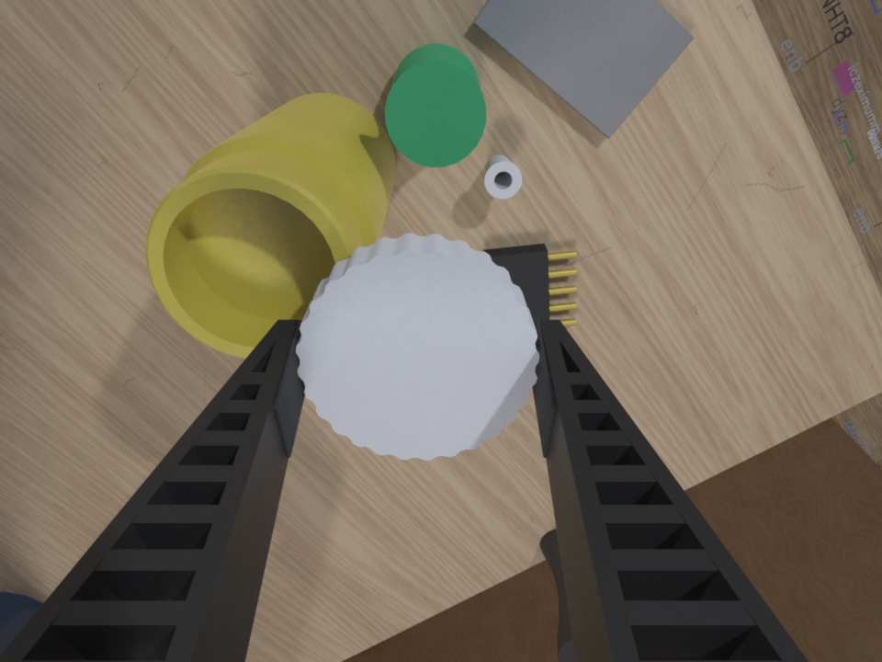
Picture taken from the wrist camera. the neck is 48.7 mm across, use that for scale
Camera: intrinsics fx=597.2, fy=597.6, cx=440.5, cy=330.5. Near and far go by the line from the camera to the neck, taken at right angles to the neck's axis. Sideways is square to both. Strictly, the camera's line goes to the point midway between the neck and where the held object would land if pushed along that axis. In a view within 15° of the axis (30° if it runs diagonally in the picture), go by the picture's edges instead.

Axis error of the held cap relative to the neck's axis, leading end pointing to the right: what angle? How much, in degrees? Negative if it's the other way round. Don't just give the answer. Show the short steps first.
Leading end at [419, 341]
10 mm back along its center line: [418, 362]
If it were straight, that would be at [418, 362]
The difference has a component of 0.2 px to the right
At about 4.31 px/mm, that's 0.2 / 4.31 = 0.0 mm
Its tail end leans asin(0.0 / 10) = 0° that way
Answer: 0

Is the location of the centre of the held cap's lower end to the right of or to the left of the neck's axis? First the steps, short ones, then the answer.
Leading end at [419, 341], neck at [251, 273]
Gap along the axis ≈ 1.9 mm
Pushed straight on, it lands at [419, 337]
Its miss has a component of 180.0 px to the right
Scale that way ≈ 4.23 px/mm
Offset = 180.0 / 4.23 = 42.6 mm
Answer: right

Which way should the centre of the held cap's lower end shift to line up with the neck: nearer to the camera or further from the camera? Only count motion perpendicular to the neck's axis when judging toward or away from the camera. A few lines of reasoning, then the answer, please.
Leading end at [419, 341], neck at [251, 273]
Gap along the axis ≈ 1.9 mm
Pushed straight on, it lands at [419, 337]
Its miss has a component of 7.5 px further from the camera
Scale that way ≈ 3.7 px/mm
Offset = 7.5 / 3.7 = 2.0 mm
Answer: nearer

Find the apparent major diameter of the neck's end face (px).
211 px

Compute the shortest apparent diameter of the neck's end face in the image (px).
177 px

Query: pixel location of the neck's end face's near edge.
[274, 179]

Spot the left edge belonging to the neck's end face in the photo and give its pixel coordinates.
[149, 239]

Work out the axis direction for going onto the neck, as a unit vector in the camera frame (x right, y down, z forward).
[-0.01, -0.47, 0.88]

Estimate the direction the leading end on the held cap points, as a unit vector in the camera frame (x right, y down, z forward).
[-0.01, -0.47, 0.89]

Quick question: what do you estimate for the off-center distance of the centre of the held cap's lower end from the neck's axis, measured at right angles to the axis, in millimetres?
42.6 mm
